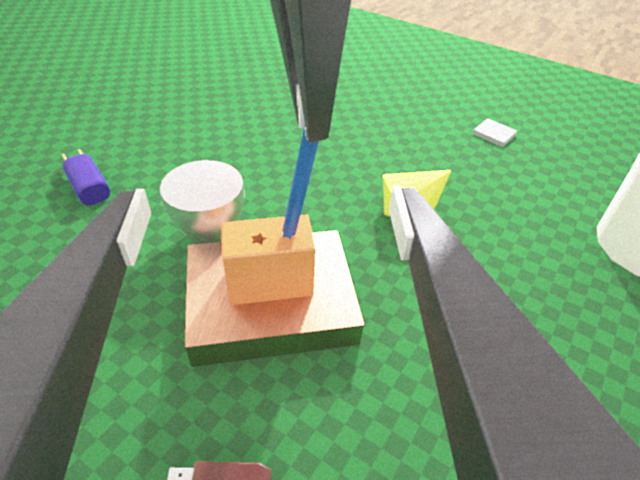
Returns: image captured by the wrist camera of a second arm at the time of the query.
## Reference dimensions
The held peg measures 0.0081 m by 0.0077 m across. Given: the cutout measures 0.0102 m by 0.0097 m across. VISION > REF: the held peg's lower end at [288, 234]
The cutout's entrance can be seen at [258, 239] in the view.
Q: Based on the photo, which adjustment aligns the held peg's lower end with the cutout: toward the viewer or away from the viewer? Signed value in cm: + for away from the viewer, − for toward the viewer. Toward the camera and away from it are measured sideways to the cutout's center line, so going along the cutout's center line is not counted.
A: -0.13

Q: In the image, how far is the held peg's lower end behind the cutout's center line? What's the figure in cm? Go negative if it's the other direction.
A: +0.13
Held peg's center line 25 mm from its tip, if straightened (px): [287, 199]
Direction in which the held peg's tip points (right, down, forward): [-0.20, 0.67, 0.71]

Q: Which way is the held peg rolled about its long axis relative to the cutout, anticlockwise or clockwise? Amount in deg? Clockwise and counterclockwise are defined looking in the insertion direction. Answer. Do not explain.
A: 5° clockwise

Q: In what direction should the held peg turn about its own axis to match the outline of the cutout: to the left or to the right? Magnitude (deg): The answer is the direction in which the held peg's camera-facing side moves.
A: 5° right
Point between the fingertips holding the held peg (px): [312, 131]
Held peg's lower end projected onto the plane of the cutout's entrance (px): [288, 236]

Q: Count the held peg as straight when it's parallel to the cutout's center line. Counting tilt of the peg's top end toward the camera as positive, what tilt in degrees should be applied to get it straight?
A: -3°
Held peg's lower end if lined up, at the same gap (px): [258, 237]

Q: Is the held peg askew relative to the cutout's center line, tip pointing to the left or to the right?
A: Left
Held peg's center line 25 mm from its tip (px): [295, 201]
